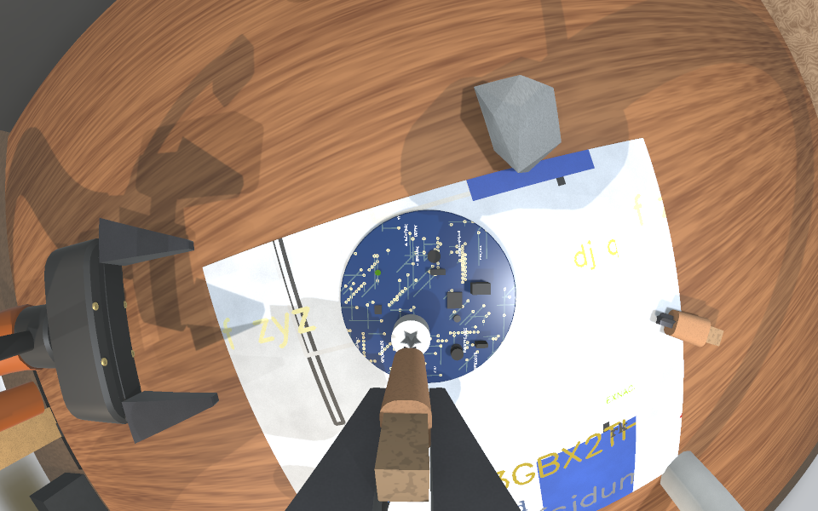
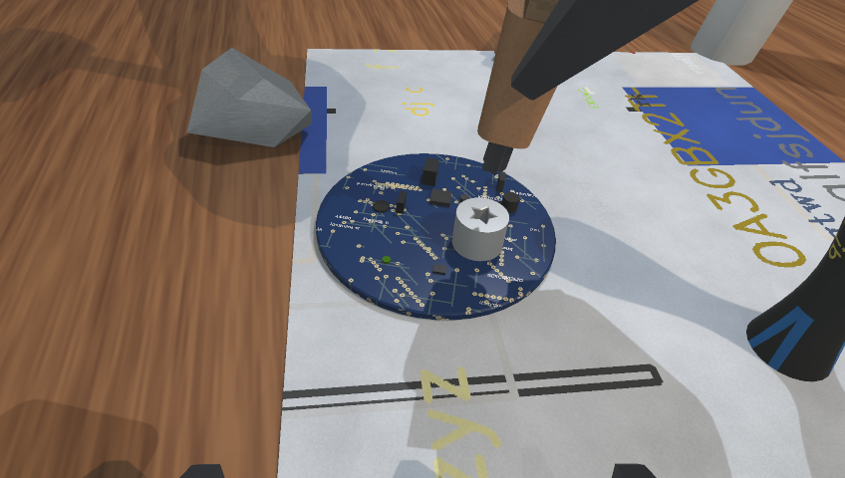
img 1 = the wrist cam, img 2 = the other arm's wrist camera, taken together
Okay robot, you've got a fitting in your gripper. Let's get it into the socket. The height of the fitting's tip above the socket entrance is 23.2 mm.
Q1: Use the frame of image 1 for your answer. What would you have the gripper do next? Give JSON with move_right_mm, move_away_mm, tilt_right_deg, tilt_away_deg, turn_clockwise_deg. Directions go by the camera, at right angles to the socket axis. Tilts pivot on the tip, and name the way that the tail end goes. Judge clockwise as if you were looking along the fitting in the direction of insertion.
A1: {"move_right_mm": 0.0, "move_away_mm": -0.1, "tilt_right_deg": 0, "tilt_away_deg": -7, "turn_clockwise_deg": 0}
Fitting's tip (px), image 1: (410, 352)
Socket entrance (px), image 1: (410, 339)
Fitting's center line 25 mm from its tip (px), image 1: (408, 378)
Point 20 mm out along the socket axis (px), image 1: (410, 350)
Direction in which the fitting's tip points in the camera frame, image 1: [0.03, -0.15, 0.99]
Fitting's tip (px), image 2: (491, 168)
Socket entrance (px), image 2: (482, 214)
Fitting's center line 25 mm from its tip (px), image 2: (511, 113)
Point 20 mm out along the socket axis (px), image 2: (490, 175)
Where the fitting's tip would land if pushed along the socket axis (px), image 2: (483, 214)
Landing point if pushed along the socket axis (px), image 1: (410, 339)
